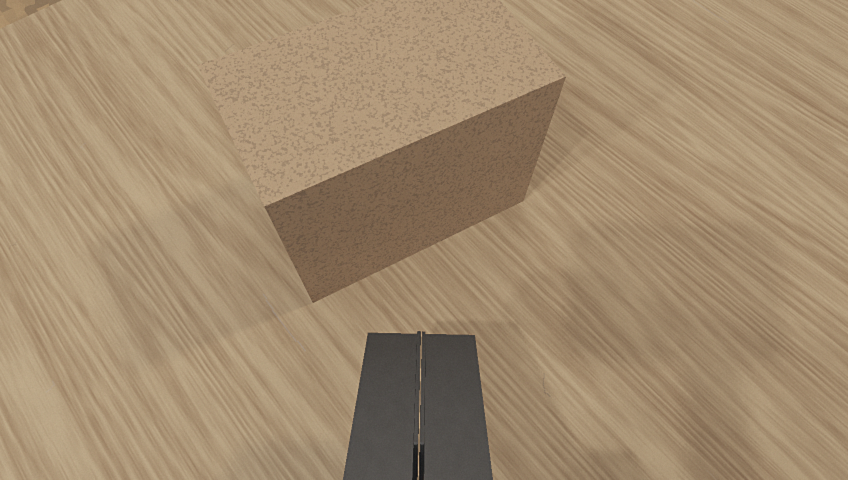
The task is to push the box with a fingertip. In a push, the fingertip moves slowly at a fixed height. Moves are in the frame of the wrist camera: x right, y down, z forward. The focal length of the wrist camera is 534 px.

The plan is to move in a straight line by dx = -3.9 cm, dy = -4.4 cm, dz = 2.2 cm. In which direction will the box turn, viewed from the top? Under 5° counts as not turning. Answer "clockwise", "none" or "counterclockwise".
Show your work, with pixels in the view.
The push goes from (420, 354) to (290, 187).
In the view, it goes mostly up.
The center of mass is at (387, 144). Projected to the push's height, it's at (385, 124).
The push's line passes left of the center of mass.
Pushing up, left of the center of mass, turns it clockwise.
Answer: clockwise

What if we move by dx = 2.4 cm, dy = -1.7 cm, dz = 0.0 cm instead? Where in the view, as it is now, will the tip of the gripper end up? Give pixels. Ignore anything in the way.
(517, 287)

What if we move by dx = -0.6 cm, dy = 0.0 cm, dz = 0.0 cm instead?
(398, 354)

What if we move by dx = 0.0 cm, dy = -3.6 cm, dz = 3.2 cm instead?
(421, 215)

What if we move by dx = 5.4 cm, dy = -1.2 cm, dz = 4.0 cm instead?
(585, 291)

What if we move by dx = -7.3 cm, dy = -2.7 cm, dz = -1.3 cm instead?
(100, 247)

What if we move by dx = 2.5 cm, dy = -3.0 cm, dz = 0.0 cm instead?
(520, 237)
